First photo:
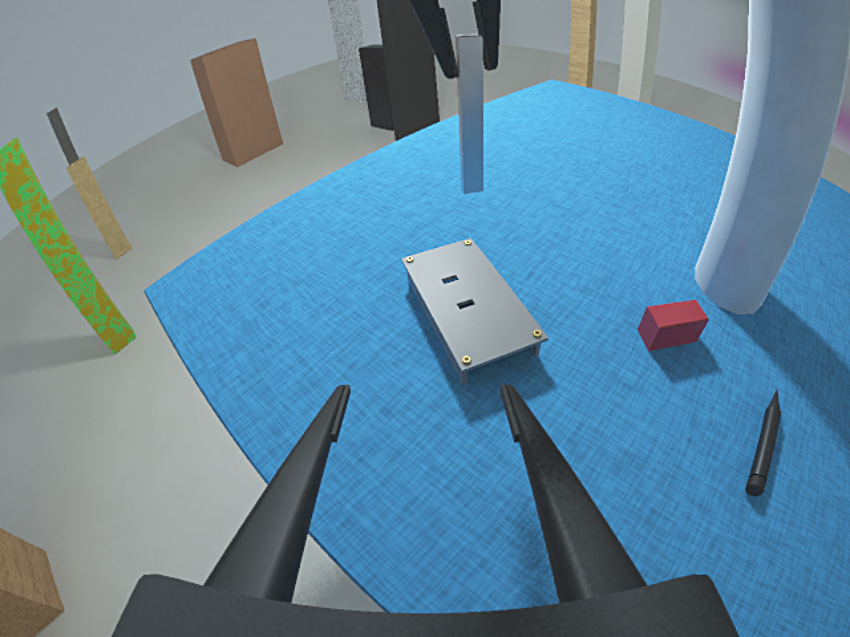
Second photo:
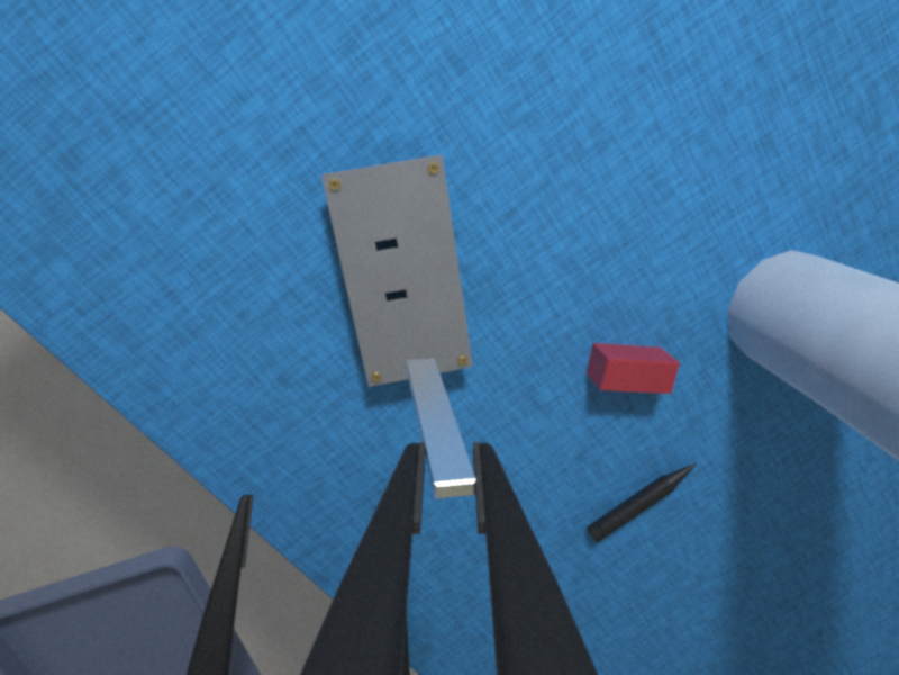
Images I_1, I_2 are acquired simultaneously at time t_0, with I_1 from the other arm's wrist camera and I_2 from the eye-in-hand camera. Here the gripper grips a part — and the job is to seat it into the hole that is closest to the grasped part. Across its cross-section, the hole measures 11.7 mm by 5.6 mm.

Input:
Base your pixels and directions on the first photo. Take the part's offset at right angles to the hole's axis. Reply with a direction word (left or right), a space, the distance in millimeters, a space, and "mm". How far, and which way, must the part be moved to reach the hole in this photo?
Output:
left 5.3 mm

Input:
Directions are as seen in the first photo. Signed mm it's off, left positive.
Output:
-5.3 mm

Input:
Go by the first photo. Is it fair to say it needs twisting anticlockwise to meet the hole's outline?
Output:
Yes
